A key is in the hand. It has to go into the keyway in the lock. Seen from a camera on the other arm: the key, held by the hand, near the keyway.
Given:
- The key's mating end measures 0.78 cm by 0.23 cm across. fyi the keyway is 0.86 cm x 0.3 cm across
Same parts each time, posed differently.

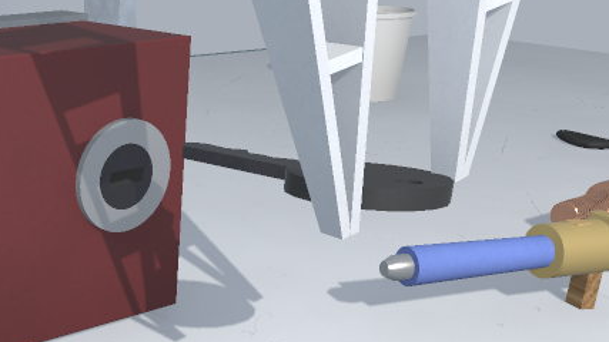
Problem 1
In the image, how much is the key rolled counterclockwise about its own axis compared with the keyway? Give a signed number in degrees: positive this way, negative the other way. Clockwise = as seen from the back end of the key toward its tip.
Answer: -5

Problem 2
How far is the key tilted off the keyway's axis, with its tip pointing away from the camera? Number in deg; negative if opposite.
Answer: 1

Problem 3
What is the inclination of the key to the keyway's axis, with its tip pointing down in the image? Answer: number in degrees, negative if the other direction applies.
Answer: 3

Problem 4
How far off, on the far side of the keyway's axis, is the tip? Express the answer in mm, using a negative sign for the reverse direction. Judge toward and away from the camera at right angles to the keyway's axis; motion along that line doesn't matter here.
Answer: -3.3
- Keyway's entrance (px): [126, 176]
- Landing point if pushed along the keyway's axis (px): [128, 131]

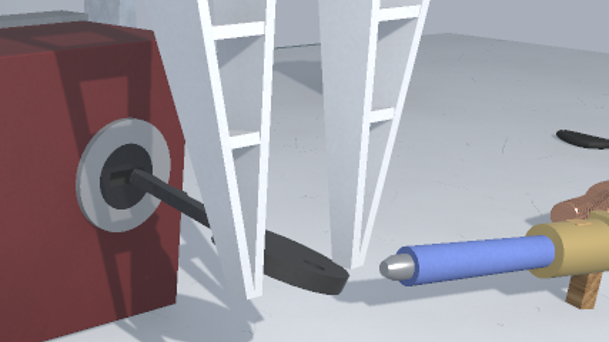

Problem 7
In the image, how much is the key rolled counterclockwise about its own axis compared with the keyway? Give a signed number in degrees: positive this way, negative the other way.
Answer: -19

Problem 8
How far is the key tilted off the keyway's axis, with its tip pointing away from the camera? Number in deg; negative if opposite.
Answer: -4

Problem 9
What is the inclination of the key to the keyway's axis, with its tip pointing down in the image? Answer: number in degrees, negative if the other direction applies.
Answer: -8

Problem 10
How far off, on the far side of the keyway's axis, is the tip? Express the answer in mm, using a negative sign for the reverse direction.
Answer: 1.9
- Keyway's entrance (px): [126, 176]
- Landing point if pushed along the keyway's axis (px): [134, 174]

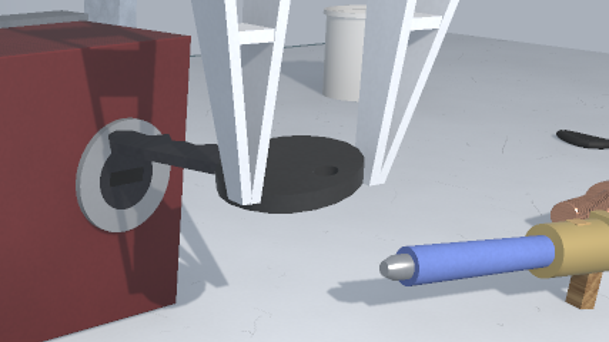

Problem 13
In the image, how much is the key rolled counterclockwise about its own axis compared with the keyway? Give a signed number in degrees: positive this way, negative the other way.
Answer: 12

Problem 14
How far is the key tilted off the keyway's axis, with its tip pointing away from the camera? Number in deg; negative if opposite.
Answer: -9

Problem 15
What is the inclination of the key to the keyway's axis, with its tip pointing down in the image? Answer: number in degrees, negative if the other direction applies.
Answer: 4

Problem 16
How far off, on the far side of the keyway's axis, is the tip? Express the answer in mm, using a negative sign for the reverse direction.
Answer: -7.1
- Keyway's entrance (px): [126, 176]
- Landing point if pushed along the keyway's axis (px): [111, 137]

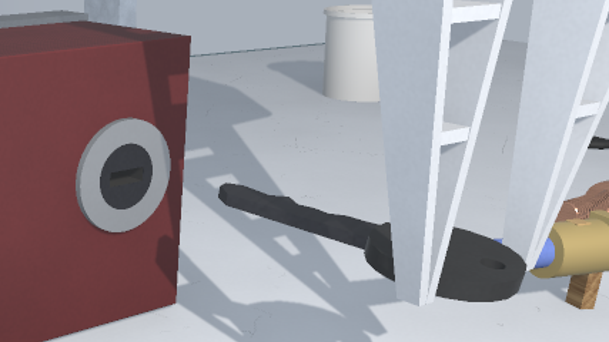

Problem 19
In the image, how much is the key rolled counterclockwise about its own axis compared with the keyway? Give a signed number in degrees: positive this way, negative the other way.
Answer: -1

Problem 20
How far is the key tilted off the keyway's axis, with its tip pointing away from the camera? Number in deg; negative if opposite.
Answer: -20

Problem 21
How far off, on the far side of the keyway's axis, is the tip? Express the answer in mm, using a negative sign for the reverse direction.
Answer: 1.0
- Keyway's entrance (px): [126, 176]
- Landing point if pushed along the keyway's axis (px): [135, 162]

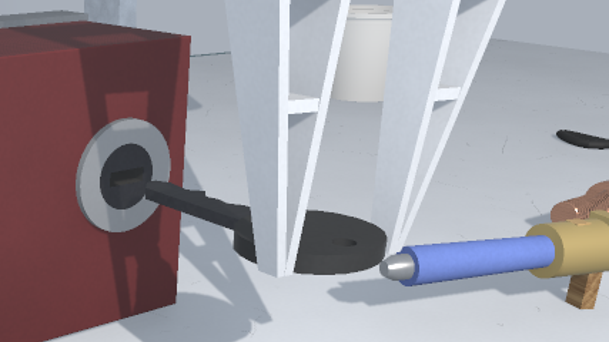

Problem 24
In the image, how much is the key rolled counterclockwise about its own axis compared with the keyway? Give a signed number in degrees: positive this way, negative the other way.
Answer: 0

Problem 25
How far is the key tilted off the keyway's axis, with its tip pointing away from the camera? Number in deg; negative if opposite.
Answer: 0

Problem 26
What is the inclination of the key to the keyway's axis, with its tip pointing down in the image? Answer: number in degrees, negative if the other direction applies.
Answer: 0

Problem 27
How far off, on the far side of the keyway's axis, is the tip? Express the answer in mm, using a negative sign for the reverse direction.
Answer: 0.1
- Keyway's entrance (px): [126, 176]
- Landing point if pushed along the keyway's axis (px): [126, 178]

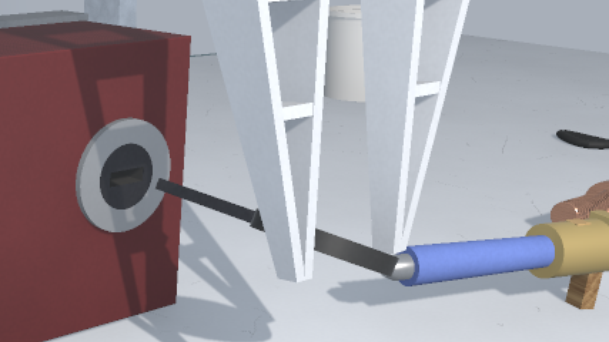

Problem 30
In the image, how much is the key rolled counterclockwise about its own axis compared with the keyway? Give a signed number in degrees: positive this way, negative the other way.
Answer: -23

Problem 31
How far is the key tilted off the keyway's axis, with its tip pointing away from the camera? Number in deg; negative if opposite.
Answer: -2

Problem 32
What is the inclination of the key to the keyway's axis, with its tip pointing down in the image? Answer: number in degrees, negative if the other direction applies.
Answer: -1

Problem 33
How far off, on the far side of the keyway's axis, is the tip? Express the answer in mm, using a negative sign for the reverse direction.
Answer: 1.7
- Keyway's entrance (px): [126, 176]
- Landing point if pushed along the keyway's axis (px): [133, 175]

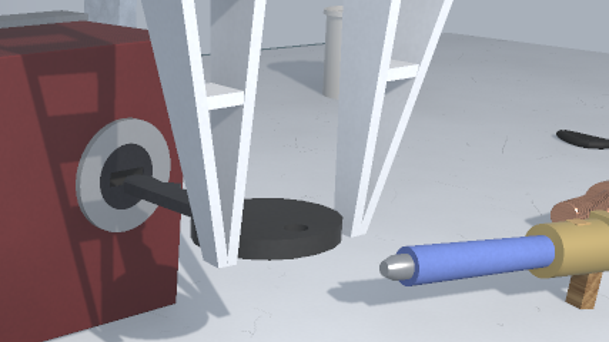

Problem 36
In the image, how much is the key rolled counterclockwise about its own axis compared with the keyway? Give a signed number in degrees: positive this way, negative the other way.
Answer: 2

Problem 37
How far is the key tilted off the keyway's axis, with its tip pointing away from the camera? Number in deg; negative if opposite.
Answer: 7

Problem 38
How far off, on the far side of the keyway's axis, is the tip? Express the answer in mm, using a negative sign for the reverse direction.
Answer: -1.7
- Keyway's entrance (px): [126, 176]
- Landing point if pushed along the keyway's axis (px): [120, 176]

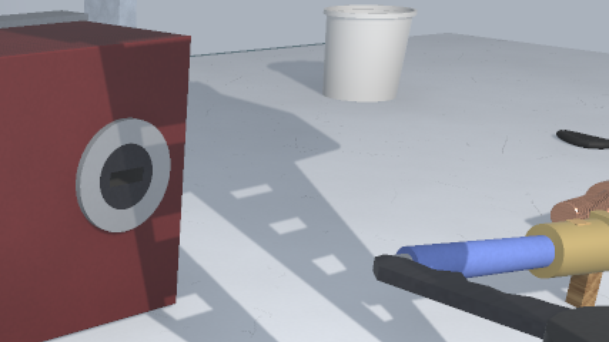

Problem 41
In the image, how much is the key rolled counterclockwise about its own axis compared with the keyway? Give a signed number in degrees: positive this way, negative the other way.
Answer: 0

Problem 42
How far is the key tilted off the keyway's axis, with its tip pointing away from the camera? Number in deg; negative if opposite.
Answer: 0

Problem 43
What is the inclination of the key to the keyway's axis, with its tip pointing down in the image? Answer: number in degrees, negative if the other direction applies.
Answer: 0

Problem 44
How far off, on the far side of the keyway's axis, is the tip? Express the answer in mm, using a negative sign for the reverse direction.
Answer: 0.0
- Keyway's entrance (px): [126, 176]
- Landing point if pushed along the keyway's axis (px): [126, 176]
